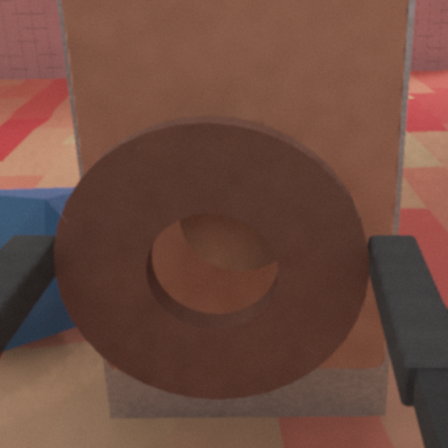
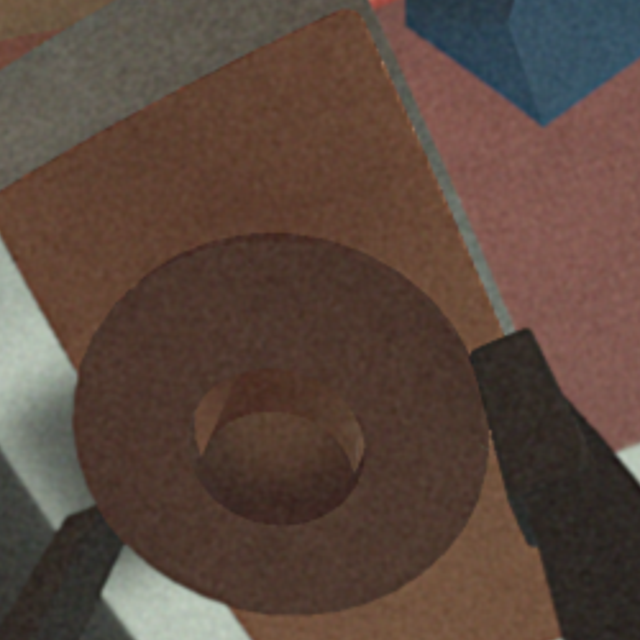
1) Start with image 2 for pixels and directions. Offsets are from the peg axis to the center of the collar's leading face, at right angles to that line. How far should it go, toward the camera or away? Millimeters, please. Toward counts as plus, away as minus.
-9.1 mm
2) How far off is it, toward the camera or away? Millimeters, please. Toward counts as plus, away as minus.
+9.1 mm
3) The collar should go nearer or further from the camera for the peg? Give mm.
Further, 9.1 mm.
